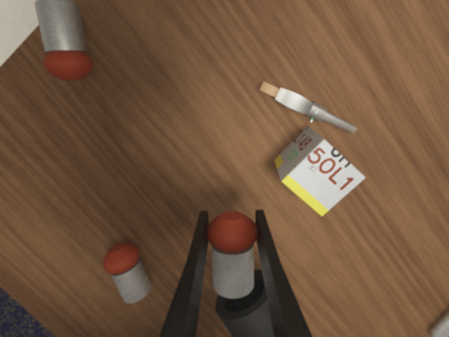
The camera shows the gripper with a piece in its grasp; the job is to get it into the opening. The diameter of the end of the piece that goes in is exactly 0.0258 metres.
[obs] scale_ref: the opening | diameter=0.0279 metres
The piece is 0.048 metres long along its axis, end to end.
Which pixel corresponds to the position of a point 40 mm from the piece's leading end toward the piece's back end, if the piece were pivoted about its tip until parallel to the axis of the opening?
(202, 234)
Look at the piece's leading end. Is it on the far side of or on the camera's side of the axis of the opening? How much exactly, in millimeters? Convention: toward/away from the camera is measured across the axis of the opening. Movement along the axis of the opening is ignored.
far side, 1 mm
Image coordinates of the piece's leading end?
(233, 285)
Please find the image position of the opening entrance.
(243, 292)
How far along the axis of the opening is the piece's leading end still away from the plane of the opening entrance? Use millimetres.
7 mm
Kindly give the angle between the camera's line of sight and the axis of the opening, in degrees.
56.5°
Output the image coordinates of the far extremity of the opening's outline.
(237, 282)
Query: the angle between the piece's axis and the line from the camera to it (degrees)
53.4°
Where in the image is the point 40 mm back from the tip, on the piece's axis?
(232, 227)
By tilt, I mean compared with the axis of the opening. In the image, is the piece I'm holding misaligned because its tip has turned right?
No
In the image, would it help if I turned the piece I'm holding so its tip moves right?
Yes
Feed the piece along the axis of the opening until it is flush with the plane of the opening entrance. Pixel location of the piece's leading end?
(238, 294)
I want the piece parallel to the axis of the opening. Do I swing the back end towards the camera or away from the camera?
away
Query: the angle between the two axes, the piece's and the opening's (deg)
26.5°
